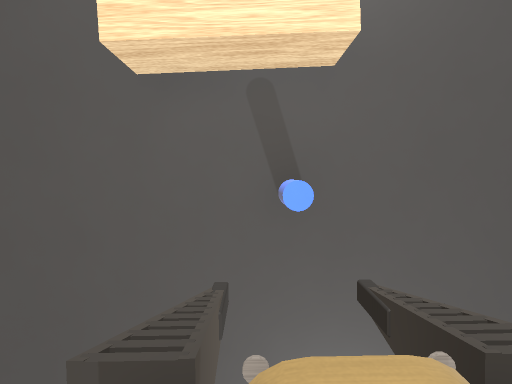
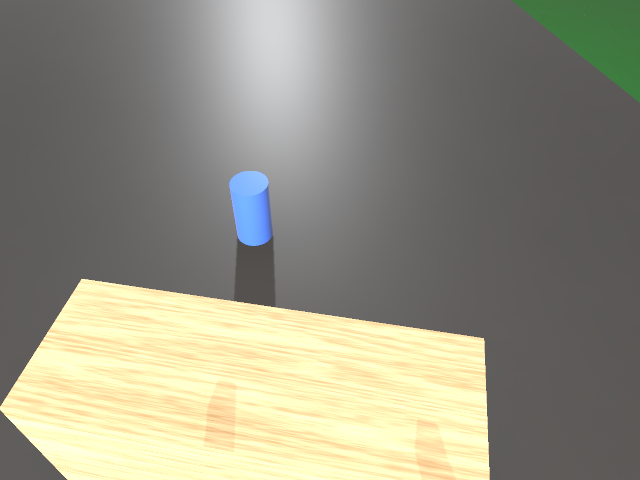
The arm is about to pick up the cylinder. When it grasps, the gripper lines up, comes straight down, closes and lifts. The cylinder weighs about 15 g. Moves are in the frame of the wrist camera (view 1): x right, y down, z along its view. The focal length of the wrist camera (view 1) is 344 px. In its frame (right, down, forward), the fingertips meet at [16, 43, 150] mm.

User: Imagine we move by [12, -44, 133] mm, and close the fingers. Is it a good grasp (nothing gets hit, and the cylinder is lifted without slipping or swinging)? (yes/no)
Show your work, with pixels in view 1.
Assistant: Open fingertips: [256, 192] and [324, 191]
Their height above the table: 11 mm
Way in: clear.
The fingers overlap it by 30 mm from their tips.
Width at the pads: 22 mm
Once gripped, the pads press on it head-on.
Weight: about 15 g
Center of mass: [294, 194], 2 mm horizontally from the middle of where it's gripped
The pads can hold that.
Answer: yes

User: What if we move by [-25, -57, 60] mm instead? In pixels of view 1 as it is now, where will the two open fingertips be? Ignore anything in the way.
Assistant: [196, 170] and [287, 169]

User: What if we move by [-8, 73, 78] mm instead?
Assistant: [225, 367] and [309, 366]

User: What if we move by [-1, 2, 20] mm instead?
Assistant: [230, 284] and [343, 282]

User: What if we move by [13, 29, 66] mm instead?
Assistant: [257, 307] and [346, 305]

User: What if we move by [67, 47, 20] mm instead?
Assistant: [368, 375] and [480, 373]

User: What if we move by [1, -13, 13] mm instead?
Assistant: [232, 257] and [350, 256]

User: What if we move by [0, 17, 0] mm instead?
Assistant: [228, 331] and [356, 328]

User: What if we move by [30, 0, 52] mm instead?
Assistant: [287, 266] and [382, 264]
